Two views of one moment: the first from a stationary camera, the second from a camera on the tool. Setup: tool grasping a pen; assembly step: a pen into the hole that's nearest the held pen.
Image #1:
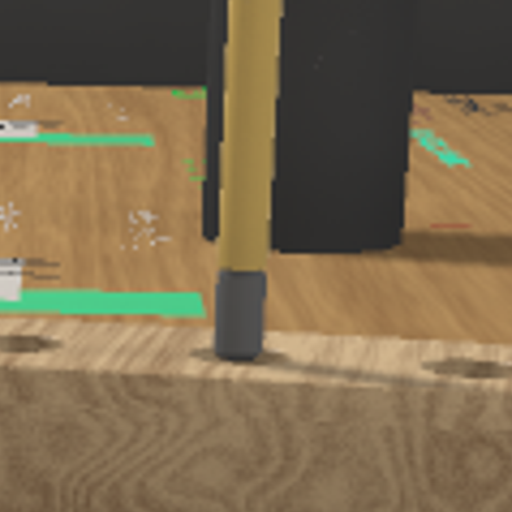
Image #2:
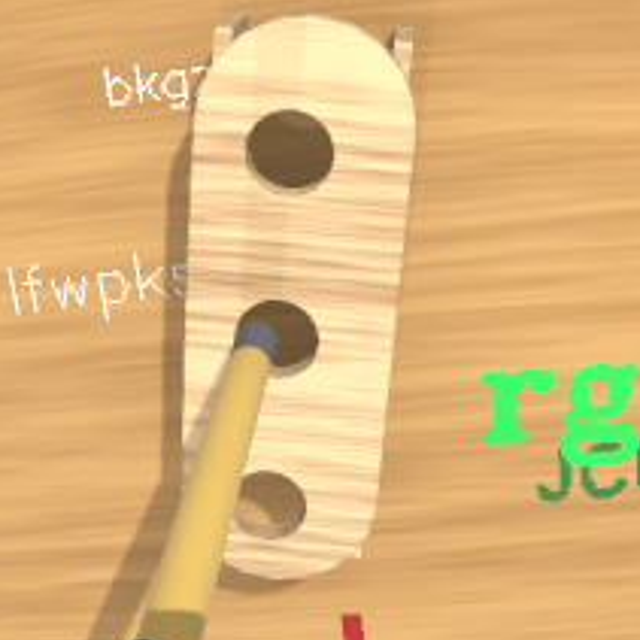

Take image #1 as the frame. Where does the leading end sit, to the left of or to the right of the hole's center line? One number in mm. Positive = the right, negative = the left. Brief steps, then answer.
Leading end at (237, 358), hole at (241, 355)
Gap along the axis ≈ 0.2 mm
Pushed straight in, it lands at (237, 359)
Its miss has a component of 3.5 px to the left
Scale that way ≈ 6.81 px/mm
Offset = 3.5 / 6.81 = 0.5 mm
=> -0.5

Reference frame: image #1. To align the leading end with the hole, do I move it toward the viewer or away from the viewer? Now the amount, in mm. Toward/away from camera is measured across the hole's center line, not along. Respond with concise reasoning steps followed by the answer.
Image #1: leading end at (237, 358), hole at (241, 355)
Image #2: leading end at (257, 338), hole at (276, 340)
Let g be the gap along the axis, d the offset away from image #1's camera, and s the offset to the right in image #1
s ≈ -0.5 mm
In image #1 it looks -0.4 mm out along the axis: 0.98 g + 0.18 d = -0.4
In image #2 it looks -3.3 mm across the axis (right is positive): 0.96 d + 0.29 s = -3.3
Solving: g = 0.2 mm, d = -3.3 mm
=> Away, 3.3 mm
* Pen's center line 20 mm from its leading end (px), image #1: (244, 216)
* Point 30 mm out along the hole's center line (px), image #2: (257, 412)
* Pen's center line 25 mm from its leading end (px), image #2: (239, 396)
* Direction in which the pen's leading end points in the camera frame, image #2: [0.00, -0.47, 0.88]
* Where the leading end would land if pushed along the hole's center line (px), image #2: (257, 338)

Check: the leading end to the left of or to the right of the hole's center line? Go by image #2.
Left

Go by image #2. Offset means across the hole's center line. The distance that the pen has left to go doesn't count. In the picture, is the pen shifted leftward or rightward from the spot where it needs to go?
It's shifted leftward.

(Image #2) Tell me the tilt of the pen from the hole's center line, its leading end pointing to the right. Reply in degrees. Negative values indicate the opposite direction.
0
